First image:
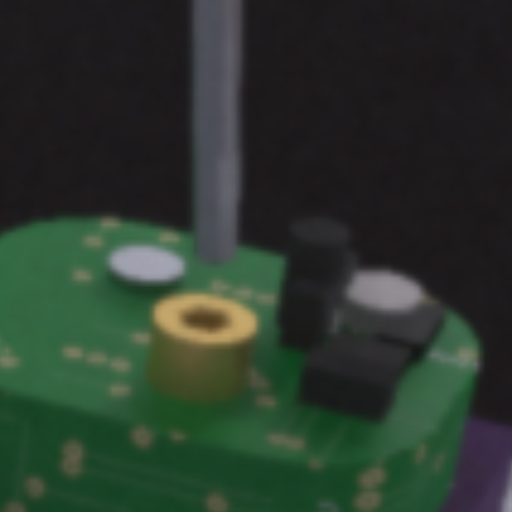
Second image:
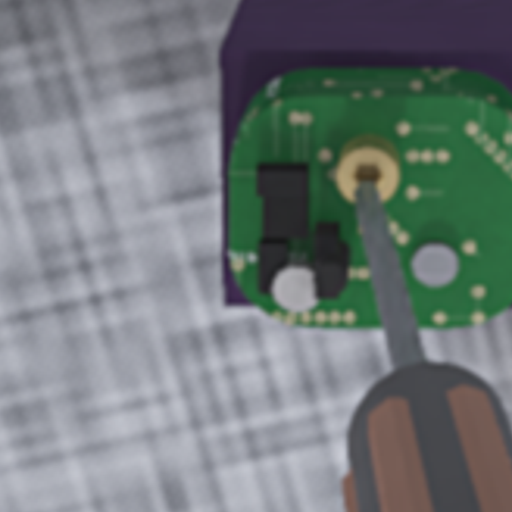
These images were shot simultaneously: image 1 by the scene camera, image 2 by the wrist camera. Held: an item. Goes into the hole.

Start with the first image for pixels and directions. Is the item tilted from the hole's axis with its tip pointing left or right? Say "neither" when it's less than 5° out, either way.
Right
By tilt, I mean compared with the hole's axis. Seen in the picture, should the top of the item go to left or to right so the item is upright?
right
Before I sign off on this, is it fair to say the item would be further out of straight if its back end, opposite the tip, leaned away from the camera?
No
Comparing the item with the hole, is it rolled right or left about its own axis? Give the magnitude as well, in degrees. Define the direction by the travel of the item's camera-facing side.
Hard to tell from this view: somewhere between 9.0° left and 21.0° right. A closer look or another angle would help.
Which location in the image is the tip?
(215, 256)
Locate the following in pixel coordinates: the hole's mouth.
(205, 318)
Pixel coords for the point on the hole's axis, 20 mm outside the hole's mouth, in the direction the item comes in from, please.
(241, 93)
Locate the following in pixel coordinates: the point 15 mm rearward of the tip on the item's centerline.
(216, 89)
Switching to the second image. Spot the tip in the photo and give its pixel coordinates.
(366, 192)
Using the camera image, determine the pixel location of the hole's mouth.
(367, 177)
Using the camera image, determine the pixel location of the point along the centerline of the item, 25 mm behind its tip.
(380, 249)
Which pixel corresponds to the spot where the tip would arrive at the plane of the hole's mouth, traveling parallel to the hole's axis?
(367, 176)
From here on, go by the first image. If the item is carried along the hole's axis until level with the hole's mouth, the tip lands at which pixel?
(205, 318)
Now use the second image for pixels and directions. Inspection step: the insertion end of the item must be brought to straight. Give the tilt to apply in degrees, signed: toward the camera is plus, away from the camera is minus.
6.6°
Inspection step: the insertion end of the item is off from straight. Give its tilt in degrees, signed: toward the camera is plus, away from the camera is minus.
-6.6°
